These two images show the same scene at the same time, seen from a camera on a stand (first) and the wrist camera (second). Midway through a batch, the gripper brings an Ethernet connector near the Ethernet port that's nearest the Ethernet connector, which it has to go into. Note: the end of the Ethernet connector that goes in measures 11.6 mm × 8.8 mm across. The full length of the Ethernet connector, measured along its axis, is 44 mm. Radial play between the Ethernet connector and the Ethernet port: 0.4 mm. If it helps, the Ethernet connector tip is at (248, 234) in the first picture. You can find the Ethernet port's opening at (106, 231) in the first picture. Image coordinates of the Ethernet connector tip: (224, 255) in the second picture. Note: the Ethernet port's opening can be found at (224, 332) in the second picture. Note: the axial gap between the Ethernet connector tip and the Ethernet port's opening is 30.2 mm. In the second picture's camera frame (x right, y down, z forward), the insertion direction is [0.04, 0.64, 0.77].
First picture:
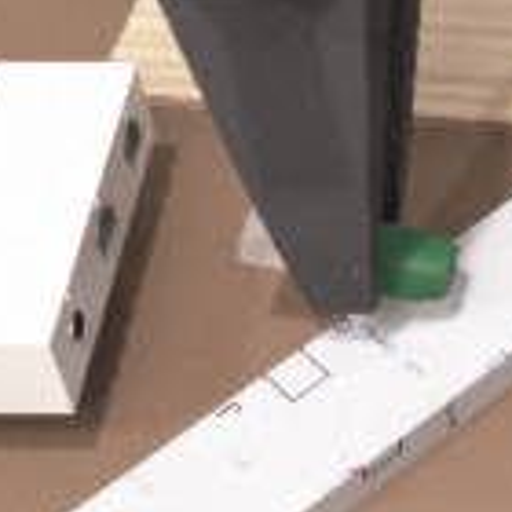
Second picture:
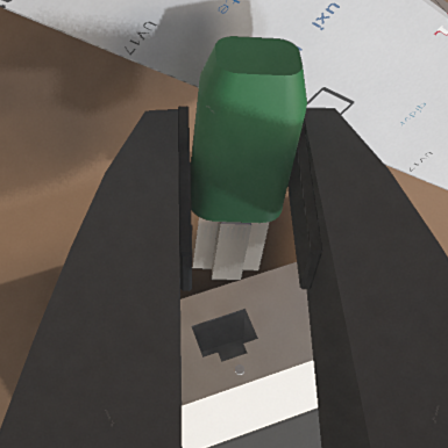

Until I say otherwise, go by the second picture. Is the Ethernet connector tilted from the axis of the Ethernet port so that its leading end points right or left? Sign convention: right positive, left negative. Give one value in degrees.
-6
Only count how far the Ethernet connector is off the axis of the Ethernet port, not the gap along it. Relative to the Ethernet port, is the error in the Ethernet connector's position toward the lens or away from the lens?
Away from the lens
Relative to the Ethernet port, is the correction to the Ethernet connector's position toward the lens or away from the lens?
Toward the lens
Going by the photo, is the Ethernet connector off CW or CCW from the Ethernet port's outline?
It's off 18° CW.
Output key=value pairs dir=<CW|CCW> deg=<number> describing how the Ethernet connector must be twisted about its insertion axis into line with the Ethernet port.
dir=CCW deg=18
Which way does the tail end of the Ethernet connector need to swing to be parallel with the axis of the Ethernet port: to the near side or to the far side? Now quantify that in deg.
Near side, 8°
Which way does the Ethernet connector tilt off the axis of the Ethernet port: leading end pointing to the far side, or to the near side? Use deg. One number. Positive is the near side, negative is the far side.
+8
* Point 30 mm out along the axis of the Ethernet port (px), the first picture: (246, 231)
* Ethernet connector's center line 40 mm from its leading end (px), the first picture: (432, 268)
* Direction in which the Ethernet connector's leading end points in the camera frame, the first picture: [-0.98, -0.17, 0.09]
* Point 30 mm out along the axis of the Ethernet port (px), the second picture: (225, 259)
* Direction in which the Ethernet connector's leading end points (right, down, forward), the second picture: [-0.06, 0.74, 0.67]
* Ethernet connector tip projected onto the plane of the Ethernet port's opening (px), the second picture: (223, 328)
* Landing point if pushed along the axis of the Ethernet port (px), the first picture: (107, 234)
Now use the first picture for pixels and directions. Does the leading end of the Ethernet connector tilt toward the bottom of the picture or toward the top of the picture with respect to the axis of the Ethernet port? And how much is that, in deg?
Up, 10°
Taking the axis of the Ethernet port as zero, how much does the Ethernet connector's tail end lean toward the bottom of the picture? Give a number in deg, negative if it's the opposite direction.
+10
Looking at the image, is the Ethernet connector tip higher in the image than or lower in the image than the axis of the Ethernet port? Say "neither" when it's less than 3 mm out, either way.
neither
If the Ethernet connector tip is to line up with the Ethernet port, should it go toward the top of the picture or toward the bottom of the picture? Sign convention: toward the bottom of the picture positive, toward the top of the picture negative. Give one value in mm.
-0.6
